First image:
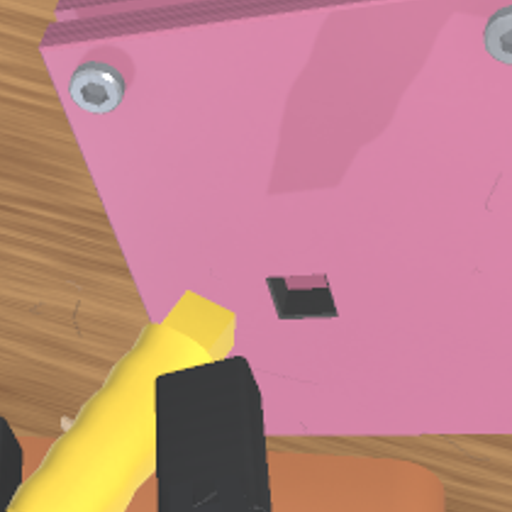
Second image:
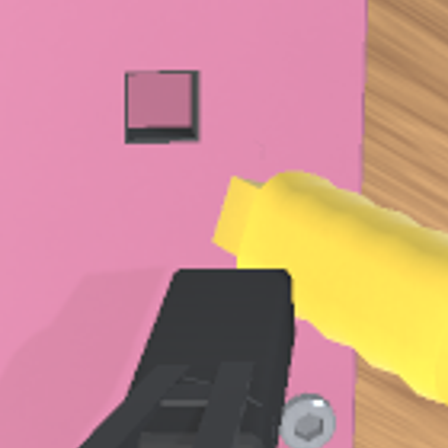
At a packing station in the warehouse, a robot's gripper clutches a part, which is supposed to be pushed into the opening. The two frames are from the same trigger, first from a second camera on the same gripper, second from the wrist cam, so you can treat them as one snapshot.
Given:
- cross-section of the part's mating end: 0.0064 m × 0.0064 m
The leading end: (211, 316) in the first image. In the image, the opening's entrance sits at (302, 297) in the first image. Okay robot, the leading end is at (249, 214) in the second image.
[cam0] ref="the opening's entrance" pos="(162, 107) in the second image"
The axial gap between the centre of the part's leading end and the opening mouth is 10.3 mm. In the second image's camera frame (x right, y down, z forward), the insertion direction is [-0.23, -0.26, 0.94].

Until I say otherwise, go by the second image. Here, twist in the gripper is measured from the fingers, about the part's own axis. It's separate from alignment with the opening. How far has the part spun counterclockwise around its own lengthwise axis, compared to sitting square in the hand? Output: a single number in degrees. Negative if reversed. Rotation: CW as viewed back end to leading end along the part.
-22
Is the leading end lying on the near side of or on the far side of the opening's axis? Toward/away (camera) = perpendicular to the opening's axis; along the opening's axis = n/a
Far side
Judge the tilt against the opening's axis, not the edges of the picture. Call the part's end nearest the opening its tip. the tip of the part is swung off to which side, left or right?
left
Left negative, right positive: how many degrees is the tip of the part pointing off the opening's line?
-20°
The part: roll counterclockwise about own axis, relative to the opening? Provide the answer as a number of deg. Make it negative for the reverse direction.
-20
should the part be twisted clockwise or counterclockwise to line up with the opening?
counterclockwise
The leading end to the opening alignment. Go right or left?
Left
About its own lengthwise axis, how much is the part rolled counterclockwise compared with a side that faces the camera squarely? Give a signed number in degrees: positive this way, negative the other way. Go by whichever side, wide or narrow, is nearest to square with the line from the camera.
13
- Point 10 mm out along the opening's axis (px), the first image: (287, 358)
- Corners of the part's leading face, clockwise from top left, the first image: (188, 288), (237, 313), (234, 344), (187, 320)
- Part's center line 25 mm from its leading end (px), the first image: (89, 476)
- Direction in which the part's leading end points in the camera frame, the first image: [0.61, -0.70, 0.37]
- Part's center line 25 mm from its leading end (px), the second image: (409, 298)
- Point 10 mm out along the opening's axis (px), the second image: (172, 135)
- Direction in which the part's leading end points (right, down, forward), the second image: [-0.57, -0.21, 0.80]
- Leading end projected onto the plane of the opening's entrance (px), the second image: (233, 180)
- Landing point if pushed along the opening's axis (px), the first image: (229, 254)
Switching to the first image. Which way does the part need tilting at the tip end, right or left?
Left
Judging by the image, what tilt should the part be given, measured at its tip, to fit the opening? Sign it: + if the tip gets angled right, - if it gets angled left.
-19°
